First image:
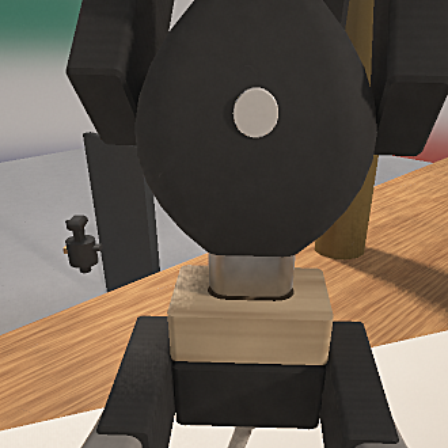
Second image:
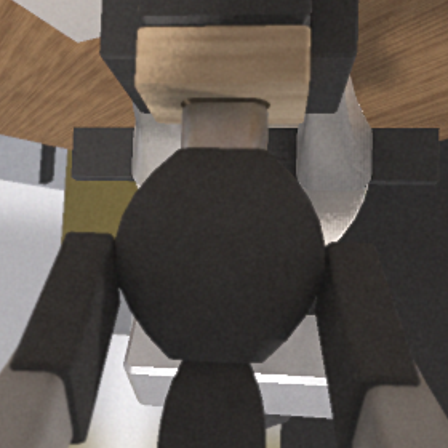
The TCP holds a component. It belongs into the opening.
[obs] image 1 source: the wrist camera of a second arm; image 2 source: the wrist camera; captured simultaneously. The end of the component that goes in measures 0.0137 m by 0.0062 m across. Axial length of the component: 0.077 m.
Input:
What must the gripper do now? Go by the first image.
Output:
It's lined up and straight, so push it straight in.
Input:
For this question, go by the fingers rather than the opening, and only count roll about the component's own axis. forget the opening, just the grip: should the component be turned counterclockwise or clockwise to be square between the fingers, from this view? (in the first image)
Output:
clockwise
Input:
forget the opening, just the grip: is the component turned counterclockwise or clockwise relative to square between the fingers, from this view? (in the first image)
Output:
counterclockwise
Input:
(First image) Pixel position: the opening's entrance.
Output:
[250, 290]
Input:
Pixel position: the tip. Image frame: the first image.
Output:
[250, 287]
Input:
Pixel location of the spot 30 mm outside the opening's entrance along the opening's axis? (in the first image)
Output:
[256, 88]
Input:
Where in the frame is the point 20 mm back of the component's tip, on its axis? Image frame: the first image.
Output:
[254, 162]
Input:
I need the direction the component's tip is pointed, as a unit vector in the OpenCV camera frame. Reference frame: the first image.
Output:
[-0.01, 0.83, 0.56]
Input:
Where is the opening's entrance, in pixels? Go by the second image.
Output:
[225, 105]
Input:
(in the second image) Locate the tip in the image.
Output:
[225, 109]
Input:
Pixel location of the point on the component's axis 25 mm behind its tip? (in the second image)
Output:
[219, 266]
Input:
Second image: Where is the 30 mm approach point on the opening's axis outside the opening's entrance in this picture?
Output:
[218, 295]
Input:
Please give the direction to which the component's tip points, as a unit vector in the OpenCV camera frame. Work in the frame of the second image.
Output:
[0.03, -1.00, 0.08]
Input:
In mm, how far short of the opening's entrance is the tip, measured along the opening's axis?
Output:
0.6 mm
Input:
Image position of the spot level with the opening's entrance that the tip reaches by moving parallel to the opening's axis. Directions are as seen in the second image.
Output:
[225, 105]
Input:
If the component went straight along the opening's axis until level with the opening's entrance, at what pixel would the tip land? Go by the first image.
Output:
[250, 290]
